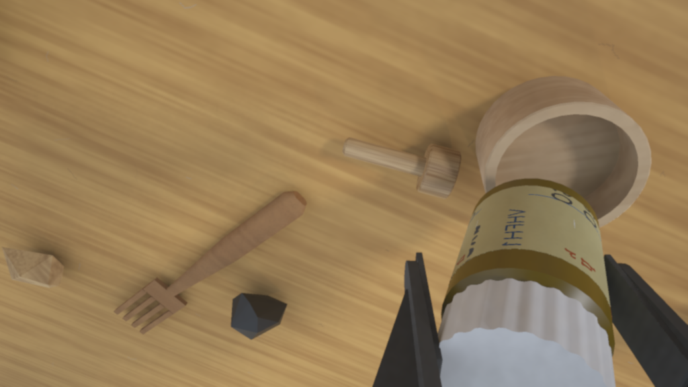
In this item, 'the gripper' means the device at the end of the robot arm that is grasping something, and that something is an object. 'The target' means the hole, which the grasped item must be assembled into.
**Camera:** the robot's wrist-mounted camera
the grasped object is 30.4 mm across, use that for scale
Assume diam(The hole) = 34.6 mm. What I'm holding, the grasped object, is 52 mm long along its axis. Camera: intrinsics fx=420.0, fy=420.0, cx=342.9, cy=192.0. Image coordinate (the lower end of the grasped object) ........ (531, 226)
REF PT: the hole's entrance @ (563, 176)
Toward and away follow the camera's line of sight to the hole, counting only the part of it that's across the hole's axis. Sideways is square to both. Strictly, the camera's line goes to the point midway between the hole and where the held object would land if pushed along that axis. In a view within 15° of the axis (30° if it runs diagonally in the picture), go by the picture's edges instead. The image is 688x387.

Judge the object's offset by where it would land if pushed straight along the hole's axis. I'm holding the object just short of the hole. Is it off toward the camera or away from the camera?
It's off away from the camera.

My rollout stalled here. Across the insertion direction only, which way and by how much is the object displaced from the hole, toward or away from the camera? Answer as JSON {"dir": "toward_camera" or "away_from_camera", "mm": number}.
{"dir": "away_from_camera", "mm": 5.0}

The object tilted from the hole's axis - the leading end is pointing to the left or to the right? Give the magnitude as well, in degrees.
12.0° right

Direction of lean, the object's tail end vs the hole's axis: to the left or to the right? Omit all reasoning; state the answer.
Left
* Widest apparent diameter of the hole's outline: 145 px
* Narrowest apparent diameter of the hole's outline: 111 px
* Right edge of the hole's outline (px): (635, 148)
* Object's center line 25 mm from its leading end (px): (525, 288)
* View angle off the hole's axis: 32.0°
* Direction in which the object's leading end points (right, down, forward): [0.41, -0.46, 0.79]
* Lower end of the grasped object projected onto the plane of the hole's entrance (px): (524, 208)
